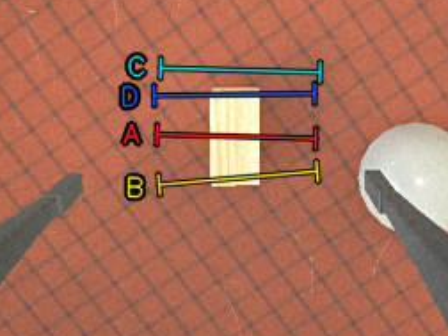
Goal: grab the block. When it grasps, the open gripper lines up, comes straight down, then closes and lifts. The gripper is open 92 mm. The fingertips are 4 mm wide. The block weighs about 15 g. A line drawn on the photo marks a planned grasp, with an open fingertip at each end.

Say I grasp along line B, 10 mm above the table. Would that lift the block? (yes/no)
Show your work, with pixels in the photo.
Open fingertips: (159, 184) and (317, 171)
Way in: clear.
The fingers overlap it by 8 mm from their tips.
Width at the pads: 27 mm
Once gripped, the pads press on it head-on.
Weight: about 15 g
Center of mass: (235, 135), 25 mm horizontally from the middle of where it's gripped
The pads can hold that.
Answer: yes
